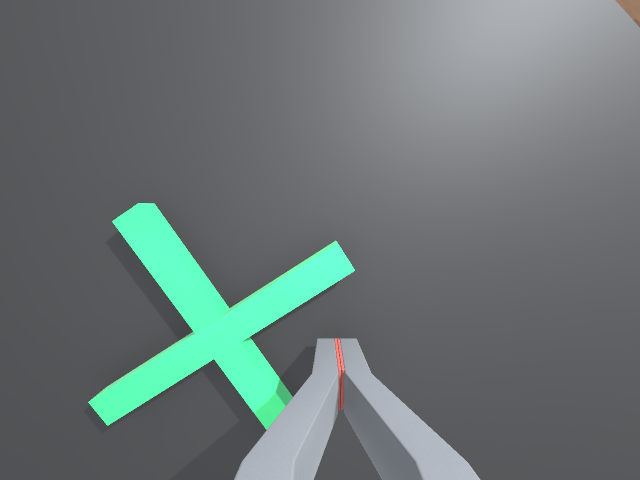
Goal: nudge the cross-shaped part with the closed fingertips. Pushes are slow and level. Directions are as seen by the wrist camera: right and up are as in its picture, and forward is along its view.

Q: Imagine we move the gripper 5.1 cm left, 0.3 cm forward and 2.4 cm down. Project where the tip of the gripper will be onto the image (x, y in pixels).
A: [242, 398]

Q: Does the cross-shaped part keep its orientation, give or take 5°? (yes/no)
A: no
